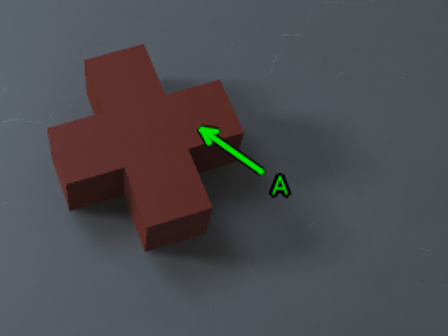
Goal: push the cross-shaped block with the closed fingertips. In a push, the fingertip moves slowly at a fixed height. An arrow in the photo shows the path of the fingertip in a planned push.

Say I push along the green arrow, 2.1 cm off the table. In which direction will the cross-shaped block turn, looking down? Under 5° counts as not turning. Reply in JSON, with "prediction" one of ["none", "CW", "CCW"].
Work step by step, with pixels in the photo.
The push goes from [261, 171] to [201, 129].
In the photo, it goes mostly left.
The center of mass is at [144, 145]. Projected to the push's height, it's at [144, 137].
The push's line passes above the center of mass.
Pushing left, above the center of mass, turns it counterclockwise.
Answer: {"prediction": "CCW"}
